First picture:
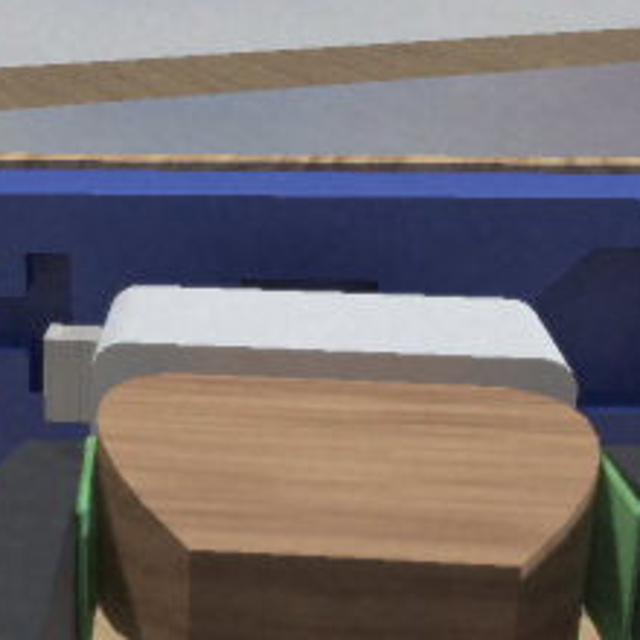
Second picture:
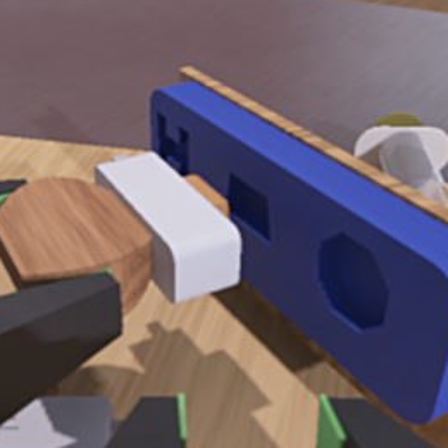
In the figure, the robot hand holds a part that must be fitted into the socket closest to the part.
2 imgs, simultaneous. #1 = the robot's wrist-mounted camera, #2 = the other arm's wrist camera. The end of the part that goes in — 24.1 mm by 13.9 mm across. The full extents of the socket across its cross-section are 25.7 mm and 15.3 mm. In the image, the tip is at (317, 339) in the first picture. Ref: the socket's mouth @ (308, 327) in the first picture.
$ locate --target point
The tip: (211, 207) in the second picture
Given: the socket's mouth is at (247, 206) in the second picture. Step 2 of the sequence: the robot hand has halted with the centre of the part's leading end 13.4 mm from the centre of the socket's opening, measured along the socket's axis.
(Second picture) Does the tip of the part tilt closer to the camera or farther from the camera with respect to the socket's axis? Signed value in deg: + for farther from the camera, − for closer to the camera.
-2.0
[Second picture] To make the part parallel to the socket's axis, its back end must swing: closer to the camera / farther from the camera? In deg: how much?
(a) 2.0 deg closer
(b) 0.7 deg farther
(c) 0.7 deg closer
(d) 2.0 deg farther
a
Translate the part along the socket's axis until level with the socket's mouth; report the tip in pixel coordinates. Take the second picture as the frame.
(248, 196)
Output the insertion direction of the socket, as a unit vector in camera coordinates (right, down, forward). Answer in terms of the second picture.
[0.88, -0.29, 0.38]
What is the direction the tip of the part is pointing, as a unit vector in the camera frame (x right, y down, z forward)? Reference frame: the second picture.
[0.90, -0.26, 0.35]
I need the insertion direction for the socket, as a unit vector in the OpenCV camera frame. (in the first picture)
[0.03, -0.26, 0.96]
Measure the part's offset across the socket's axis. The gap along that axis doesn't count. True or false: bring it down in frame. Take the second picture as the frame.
True
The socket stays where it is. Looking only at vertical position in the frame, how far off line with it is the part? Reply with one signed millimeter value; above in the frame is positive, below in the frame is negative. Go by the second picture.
+3 mm
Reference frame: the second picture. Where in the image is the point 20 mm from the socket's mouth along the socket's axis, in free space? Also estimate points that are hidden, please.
(192, 223)
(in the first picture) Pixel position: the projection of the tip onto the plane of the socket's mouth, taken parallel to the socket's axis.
(309, 304)
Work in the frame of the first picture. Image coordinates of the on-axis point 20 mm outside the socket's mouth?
(320, 383)
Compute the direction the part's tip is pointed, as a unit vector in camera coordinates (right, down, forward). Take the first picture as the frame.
[0.08, -0.26, 0.96]
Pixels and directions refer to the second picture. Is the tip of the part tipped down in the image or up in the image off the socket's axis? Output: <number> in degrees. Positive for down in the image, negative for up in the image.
1.8
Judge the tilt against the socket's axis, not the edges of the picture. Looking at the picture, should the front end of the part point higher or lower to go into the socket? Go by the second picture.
higher
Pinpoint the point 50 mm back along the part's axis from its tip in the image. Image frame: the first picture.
(340, 534)
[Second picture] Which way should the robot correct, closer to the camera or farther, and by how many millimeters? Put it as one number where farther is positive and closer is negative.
+2 mm
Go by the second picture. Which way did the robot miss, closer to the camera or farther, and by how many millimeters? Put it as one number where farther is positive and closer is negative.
-2 mm
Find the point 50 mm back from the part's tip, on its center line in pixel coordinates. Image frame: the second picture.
(54, 251)
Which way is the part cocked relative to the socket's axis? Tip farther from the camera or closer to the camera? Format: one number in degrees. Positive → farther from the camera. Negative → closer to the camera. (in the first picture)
1.0
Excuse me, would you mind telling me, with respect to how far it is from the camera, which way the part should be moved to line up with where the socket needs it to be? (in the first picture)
Farther from the camera
